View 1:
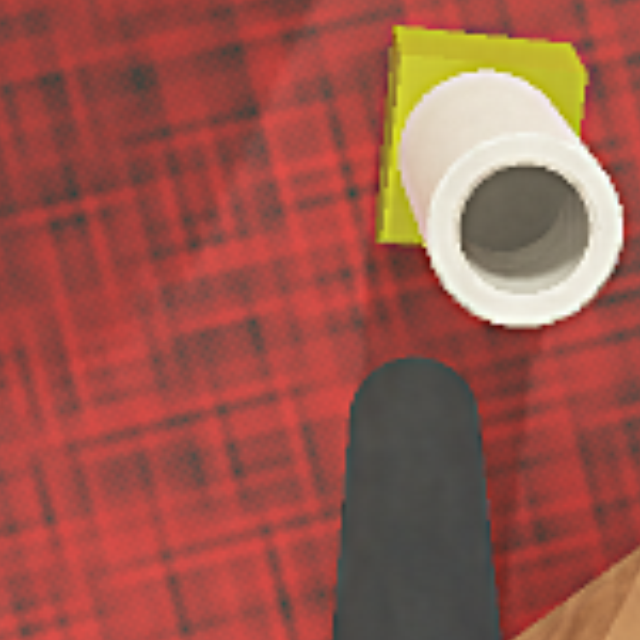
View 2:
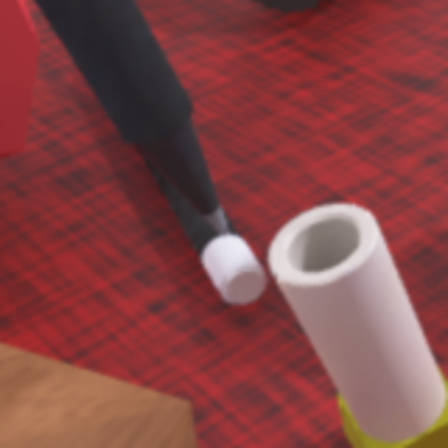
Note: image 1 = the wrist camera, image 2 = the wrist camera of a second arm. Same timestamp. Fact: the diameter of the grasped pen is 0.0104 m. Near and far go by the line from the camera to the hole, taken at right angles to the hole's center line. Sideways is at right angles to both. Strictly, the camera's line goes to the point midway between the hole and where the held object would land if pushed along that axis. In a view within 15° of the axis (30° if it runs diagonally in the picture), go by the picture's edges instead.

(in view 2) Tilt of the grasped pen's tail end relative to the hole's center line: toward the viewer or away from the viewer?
Away
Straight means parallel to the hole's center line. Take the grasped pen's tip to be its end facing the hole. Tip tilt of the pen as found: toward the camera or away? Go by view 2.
As found, the tip is tilted 4° toward the camera.
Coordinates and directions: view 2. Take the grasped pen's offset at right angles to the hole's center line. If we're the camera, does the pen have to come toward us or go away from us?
toward us
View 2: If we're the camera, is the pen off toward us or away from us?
away from us
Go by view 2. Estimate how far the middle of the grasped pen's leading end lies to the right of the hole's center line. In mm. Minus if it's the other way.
-11.9
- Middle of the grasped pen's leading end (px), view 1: (413, 361)
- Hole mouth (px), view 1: (525, 231)
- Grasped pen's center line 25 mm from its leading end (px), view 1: (414, 435)
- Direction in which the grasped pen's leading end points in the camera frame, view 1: [-0.04, -0.26, 0.97]
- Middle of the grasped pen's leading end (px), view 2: (226, 234)
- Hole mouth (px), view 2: (321, 242)
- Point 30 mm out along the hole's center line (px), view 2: (236, 67)
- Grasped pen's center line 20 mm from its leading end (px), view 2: (158, 122)
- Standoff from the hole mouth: 2.5 mm
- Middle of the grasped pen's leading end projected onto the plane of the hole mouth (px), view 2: (233, 246)
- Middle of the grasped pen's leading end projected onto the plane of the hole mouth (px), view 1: (411, 355)
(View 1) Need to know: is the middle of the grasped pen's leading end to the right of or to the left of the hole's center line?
Left
